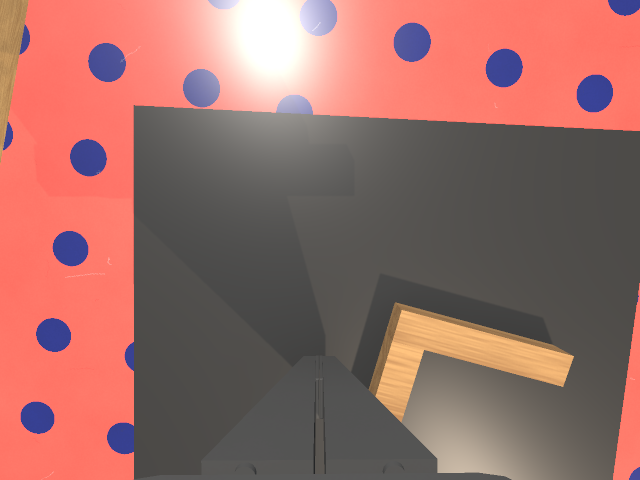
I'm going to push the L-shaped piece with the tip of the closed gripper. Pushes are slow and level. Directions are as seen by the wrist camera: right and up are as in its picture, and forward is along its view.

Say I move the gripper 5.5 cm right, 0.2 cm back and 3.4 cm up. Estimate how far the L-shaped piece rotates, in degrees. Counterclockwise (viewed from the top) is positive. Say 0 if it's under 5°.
-17
